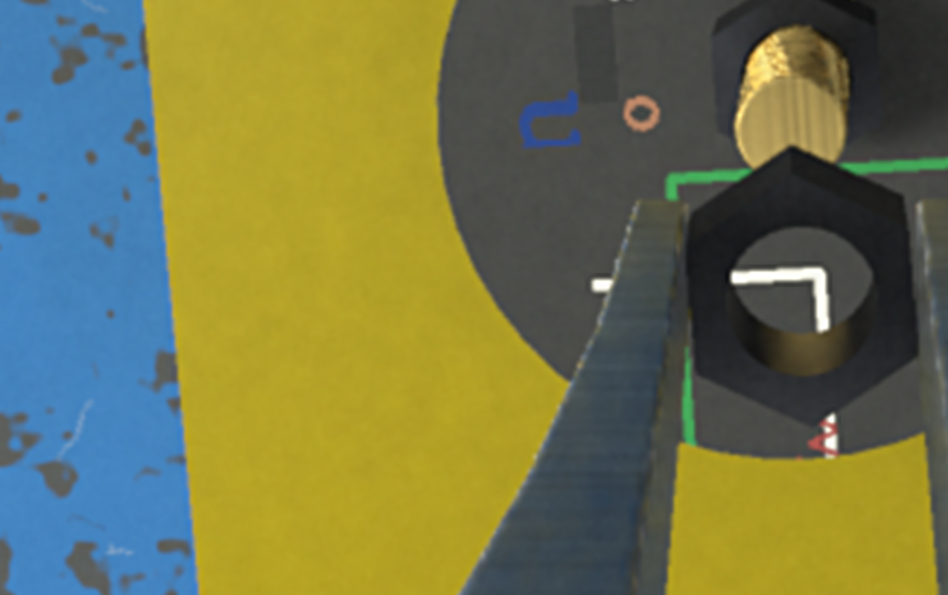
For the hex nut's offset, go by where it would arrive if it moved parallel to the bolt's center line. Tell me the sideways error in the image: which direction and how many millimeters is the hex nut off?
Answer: Right, 2 mm
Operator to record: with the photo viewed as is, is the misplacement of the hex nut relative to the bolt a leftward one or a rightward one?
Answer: Rightward
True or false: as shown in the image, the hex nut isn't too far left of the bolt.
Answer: True
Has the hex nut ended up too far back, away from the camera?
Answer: Yes
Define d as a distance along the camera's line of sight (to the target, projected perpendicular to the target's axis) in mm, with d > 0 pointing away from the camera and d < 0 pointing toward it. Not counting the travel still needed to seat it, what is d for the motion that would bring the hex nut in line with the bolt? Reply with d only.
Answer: -3
